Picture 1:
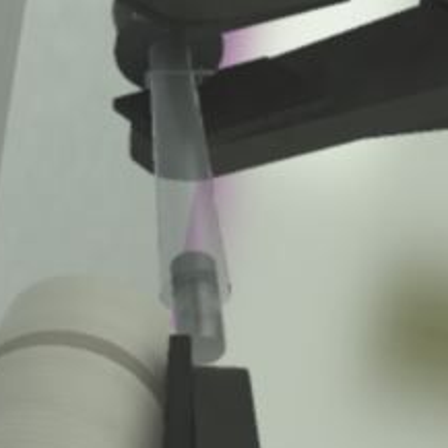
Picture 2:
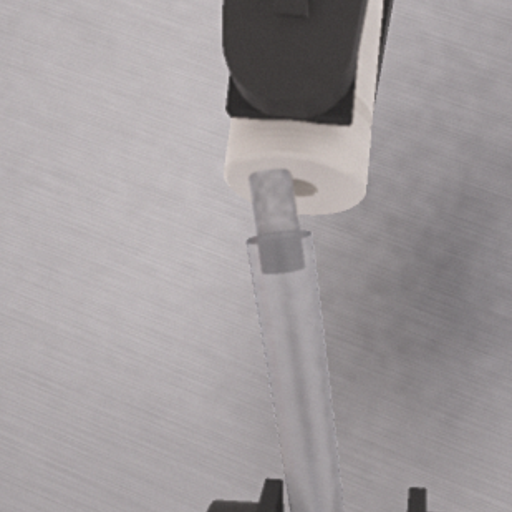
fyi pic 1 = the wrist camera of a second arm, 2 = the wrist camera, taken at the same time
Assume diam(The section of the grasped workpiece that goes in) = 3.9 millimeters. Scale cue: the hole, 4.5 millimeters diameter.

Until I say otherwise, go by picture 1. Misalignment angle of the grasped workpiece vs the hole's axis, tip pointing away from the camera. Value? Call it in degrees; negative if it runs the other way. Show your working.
Tip at (202, 350)
30 mm back along its center line: (175, 106)
If it were straight, that would be at (232, 163)
The difference has a component of 49.2 px nearer to the camera
At about 8.57 px/mm, that's 49.2 / 8.57 = 5.7 mm
Its rear end leans asin(5.7 / 30) = 11° that way, so its tip points further from the camera
Answer: 11
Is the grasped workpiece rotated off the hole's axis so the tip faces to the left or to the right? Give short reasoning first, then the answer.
Tip at (202, 350)
30 mm back along its center line: (175, 106)
If it were straight, that would be at (232, 163)
The difference has a component of 69.1 px to the left
At about 9.8 px/mm, that's 69.1 / 9.8 = 7.1 mm
Its rear end leans asin(7.1 / 30) = 14° that way, so its tip points to the right
Answer: Right
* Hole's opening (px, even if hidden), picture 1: (89, 347)
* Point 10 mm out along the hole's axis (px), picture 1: (112, 271)
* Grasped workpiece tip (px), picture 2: (270, 174)
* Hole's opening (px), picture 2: (295, 188)
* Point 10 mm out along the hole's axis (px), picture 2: (284, 281)
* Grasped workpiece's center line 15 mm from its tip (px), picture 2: (293, 337)
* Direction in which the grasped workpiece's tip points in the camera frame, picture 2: [-0.16, -0.98, 0.08]
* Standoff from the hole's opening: 2.7 mm
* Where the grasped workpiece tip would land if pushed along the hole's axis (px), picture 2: (273, 147)
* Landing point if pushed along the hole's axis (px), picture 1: (198, 373)
